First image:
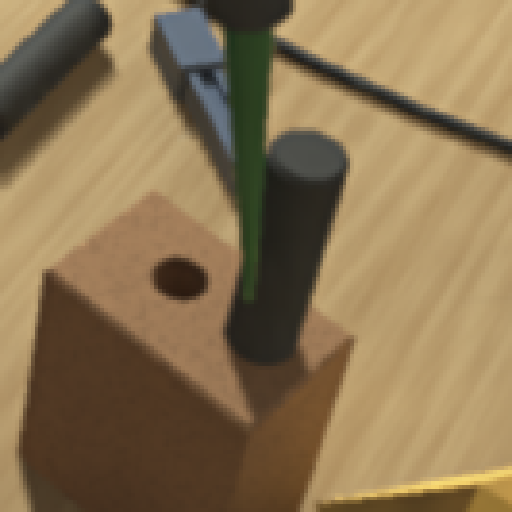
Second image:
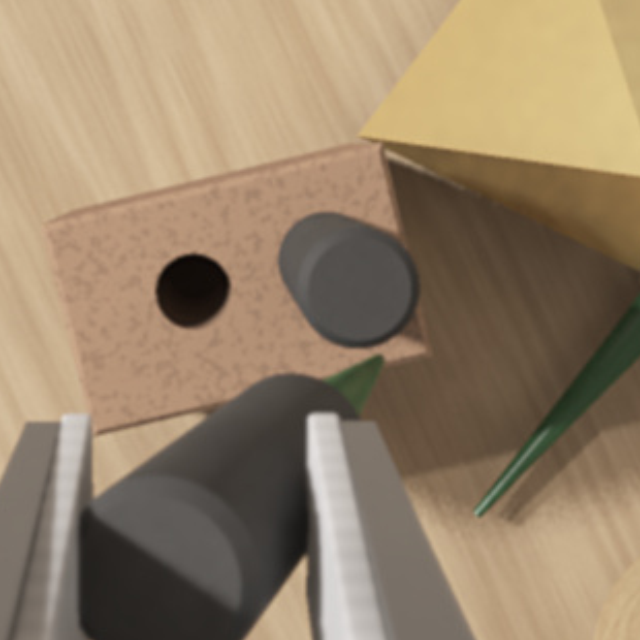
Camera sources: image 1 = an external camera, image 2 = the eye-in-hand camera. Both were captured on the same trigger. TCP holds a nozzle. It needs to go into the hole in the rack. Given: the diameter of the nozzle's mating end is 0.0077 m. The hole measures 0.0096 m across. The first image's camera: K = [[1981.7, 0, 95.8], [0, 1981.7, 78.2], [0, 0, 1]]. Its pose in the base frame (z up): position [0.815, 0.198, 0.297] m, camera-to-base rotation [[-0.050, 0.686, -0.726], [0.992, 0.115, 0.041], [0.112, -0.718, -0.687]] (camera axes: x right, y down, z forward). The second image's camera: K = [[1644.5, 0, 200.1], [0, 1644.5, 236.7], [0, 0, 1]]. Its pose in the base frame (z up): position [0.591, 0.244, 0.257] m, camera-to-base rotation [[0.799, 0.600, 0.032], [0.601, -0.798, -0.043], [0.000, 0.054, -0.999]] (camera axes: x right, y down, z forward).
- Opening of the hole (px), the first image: [180, 278]
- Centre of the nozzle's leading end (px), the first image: [248, 299]
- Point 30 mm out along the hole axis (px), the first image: [207, 151]
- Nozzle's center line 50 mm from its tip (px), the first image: [248, 10]
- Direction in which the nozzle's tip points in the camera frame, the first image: [0.04, 0.84, 0.54]
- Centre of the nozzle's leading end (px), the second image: [378, 360]
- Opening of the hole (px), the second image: [193, 291]
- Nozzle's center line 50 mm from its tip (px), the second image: [294, 444]
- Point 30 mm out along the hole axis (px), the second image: [192, 316]
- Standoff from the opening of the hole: 2.05 cm
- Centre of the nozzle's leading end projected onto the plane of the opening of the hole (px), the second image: [361, 339]
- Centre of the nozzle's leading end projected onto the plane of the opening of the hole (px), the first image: [227, 383]
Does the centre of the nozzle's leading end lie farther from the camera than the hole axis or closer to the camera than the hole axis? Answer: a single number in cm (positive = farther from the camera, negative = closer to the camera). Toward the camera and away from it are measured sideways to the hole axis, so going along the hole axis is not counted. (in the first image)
-1.88
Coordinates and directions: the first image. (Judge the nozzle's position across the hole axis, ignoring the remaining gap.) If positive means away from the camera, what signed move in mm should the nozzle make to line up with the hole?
+18.8 mm
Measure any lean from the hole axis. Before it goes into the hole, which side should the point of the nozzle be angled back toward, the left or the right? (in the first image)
It should be angled back toward the left.
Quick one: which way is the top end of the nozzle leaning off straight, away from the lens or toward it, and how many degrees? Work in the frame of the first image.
Away from the lens, 9°
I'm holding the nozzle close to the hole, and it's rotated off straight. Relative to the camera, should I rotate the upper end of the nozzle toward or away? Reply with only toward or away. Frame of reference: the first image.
toward
